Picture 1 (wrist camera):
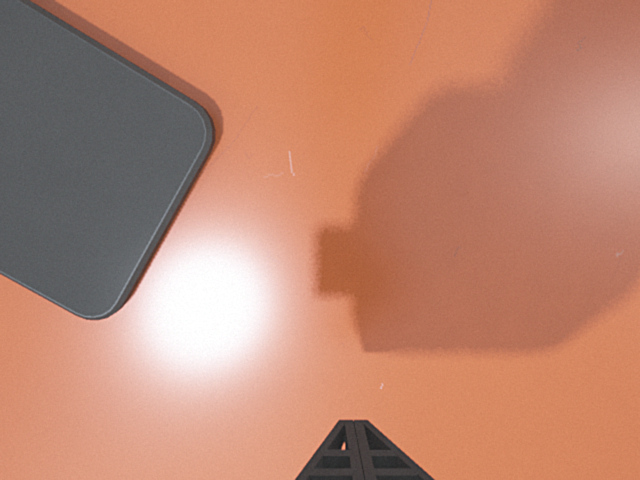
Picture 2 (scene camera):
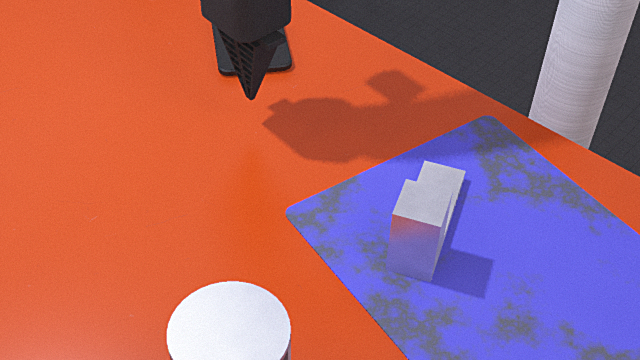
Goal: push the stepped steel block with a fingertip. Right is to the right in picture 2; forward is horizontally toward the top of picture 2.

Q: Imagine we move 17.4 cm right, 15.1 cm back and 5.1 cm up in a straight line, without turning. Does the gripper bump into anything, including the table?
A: No
